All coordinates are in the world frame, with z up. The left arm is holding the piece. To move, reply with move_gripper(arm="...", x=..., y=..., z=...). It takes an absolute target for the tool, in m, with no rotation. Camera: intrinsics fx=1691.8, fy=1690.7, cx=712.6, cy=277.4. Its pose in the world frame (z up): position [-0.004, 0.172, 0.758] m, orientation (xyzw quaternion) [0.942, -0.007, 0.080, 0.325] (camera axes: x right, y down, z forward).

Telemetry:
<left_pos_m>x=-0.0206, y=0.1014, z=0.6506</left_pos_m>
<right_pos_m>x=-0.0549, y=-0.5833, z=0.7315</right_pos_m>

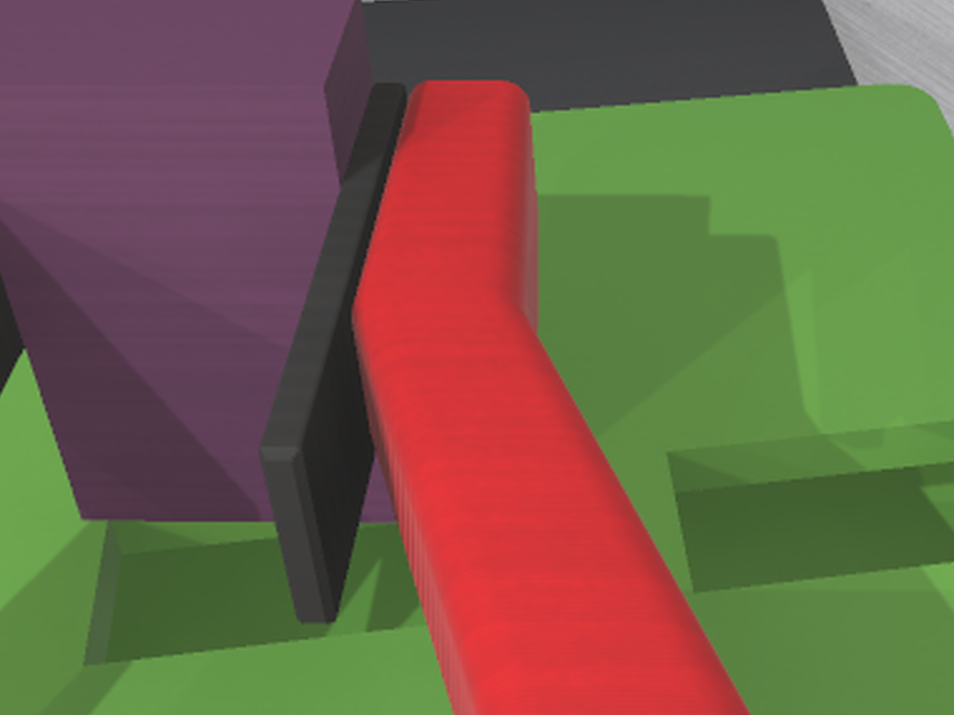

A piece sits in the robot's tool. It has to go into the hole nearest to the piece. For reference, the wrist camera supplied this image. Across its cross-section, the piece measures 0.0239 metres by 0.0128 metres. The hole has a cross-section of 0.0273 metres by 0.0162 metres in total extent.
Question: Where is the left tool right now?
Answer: x=-0.0206, y=0.1014, z=0.6506
